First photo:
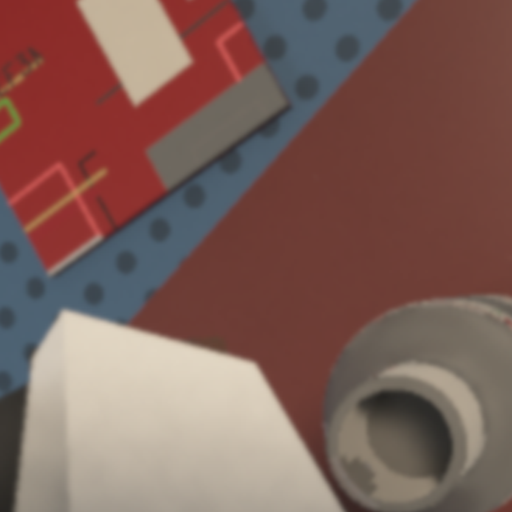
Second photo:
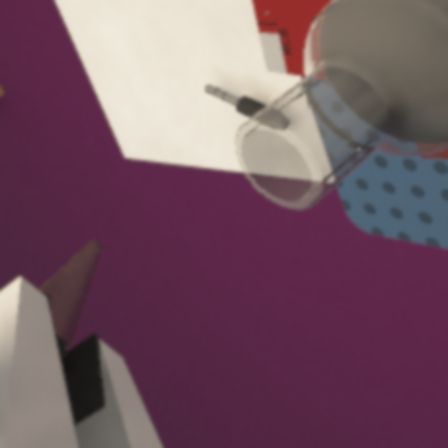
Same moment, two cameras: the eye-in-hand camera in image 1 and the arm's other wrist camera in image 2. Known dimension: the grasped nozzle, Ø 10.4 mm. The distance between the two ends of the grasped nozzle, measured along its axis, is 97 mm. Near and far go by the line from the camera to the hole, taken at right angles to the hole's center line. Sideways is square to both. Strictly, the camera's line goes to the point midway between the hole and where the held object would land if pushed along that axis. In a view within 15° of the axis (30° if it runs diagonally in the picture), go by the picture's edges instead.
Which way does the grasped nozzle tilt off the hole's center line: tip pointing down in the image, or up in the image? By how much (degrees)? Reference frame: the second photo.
19° up
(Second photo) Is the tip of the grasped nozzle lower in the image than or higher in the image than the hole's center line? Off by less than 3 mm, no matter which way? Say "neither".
higher
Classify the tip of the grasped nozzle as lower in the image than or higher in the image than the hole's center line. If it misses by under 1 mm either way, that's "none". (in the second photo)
higher
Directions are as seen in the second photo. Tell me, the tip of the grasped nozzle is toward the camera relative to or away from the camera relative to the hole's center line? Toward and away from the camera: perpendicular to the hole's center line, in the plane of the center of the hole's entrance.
away
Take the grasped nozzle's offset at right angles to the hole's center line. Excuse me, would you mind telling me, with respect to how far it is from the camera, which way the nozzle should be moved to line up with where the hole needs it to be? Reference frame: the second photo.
Nearer the camera
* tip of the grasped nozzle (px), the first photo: [218, 346]
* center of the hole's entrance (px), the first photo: [394, 446]
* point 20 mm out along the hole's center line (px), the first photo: [359, 475]
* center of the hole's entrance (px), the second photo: [275, 166]
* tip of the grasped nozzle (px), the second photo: [97, 243]
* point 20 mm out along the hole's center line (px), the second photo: [188, 236]
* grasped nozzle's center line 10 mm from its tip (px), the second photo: [65, 293]
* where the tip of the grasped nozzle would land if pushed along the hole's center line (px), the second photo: [199, 165]
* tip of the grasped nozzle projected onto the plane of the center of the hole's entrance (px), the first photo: [287, 334]
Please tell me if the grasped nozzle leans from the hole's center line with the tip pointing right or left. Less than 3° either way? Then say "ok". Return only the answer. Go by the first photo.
right
